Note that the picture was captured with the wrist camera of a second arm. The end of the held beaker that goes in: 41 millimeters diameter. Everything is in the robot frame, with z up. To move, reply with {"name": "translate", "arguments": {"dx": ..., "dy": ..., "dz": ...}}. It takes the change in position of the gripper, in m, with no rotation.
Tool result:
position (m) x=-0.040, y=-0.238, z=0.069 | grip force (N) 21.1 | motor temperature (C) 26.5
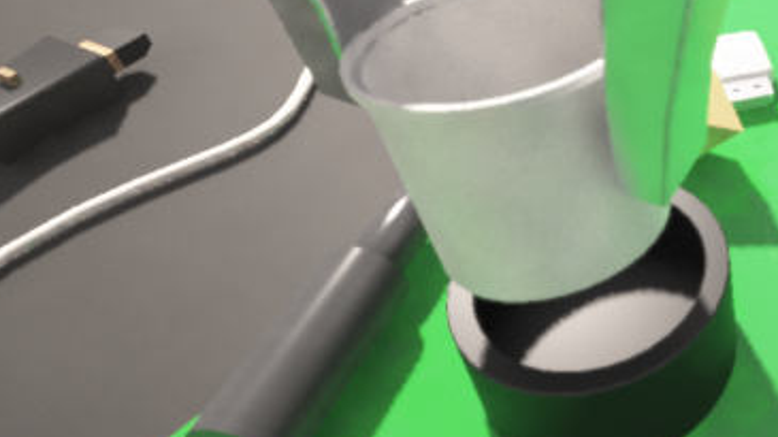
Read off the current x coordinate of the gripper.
-0.040

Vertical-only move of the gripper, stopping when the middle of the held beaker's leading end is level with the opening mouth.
{"name": "translate", "arguments": {"dx": 0.000, "dy": 0.000, "dz": -0.017}}
